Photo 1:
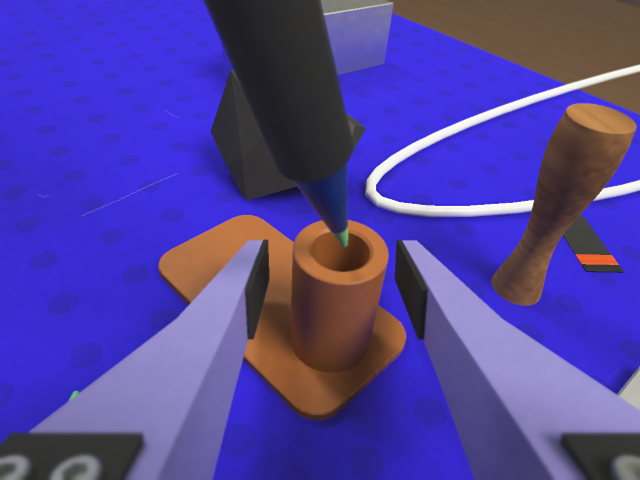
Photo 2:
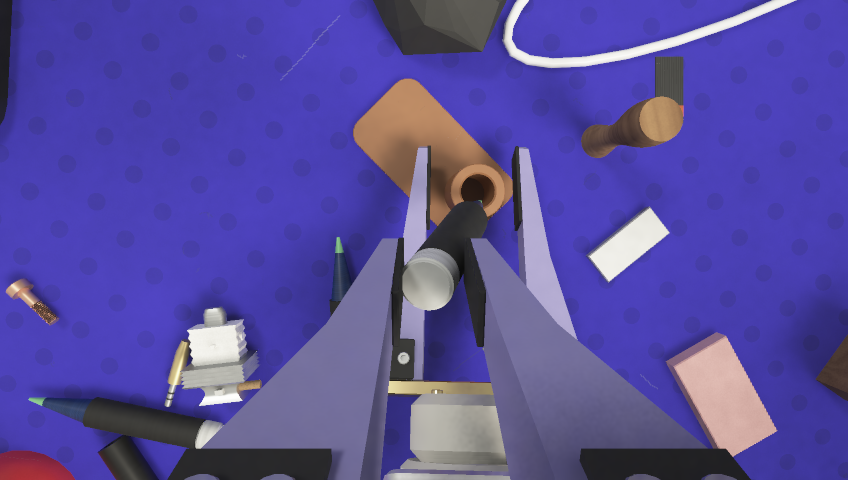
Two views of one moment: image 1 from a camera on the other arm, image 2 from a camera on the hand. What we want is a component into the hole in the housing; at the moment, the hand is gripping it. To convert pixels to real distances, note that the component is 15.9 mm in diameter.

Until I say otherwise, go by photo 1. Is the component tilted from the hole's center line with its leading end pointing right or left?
right
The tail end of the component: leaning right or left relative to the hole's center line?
left
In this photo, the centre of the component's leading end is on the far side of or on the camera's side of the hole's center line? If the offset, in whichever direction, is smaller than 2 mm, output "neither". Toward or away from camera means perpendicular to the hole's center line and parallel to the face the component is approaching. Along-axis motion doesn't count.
camera's side
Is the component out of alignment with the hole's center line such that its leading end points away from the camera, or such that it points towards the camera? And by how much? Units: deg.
16.3 deg away
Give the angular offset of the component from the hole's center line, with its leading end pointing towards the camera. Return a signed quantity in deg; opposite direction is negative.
-16.3
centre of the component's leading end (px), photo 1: (344, 244)
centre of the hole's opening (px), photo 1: (340, 248)
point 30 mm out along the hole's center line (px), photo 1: (352, 152)
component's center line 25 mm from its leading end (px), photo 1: (323, 181)
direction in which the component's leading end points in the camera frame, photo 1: [0.22, 0.55, 0.81]
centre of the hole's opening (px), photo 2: (478, 191)
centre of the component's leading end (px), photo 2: (480, 201)
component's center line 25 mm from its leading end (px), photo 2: (471, 214)
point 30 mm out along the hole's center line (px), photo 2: (488, 188)
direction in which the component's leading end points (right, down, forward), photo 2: [0.25, -0.29, 0.92]
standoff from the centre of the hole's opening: 6 mm
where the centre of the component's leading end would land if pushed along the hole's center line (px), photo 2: (478, 201)
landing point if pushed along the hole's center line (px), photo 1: (342, 261)
